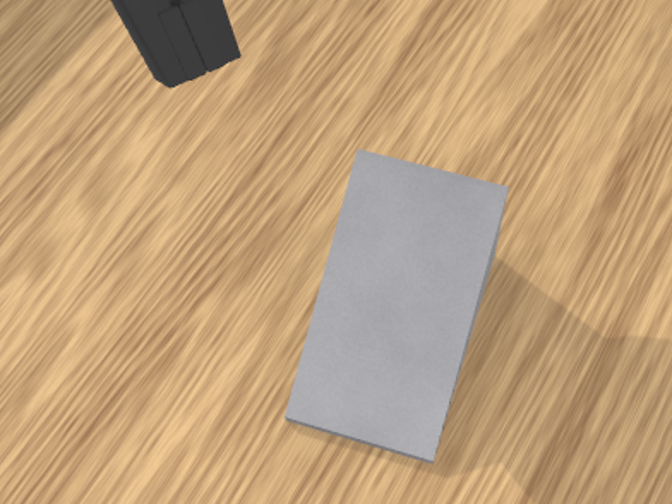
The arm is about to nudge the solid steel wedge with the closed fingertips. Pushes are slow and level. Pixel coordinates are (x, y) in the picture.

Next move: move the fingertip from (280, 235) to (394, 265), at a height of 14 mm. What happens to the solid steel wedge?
It slides, and turns clockwise by about 25° (seen from above).
